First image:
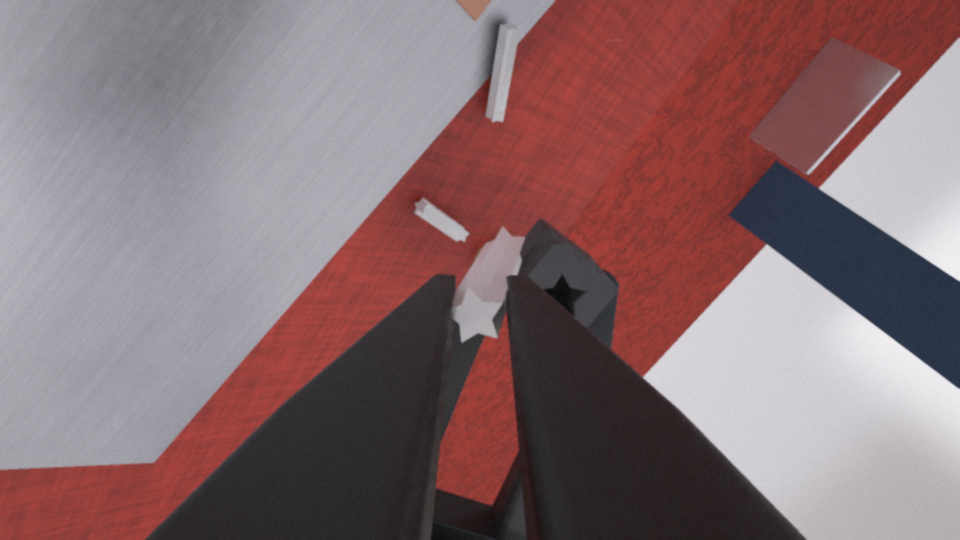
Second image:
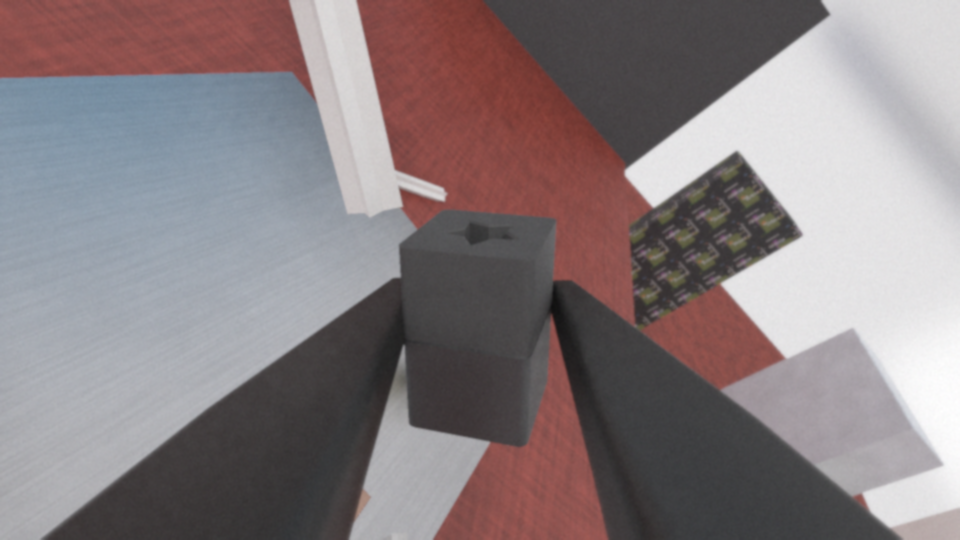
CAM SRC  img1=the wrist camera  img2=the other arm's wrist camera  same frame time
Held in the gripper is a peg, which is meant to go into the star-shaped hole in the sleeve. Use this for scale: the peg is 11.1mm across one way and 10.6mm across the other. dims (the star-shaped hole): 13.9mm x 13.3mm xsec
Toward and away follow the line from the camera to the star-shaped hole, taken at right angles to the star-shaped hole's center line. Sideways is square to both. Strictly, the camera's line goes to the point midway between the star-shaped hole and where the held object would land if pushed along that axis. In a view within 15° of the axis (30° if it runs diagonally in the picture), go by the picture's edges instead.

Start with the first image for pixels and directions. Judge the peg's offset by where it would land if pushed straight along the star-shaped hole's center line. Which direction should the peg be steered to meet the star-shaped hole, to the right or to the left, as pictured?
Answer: It should be steered to the right.
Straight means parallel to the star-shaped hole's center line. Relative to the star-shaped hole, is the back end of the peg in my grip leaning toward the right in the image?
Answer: No
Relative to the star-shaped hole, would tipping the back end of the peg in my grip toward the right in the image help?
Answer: Yes
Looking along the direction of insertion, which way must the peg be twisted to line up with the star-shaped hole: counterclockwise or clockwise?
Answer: clockwise
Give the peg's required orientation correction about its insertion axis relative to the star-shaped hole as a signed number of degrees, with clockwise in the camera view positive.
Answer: 12°
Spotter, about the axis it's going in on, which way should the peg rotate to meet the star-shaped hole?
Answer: Clockwise
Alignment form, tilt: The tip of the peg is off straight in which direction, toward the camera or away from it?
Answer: The tip is off straight by 4° away from the camera.
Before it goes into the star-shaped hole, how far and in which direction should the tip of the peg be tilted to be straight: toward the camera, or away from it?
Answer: 4° toward the camera
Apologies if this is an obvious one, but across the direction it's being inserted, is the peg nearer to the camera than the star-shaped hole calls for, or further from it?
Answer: nearer
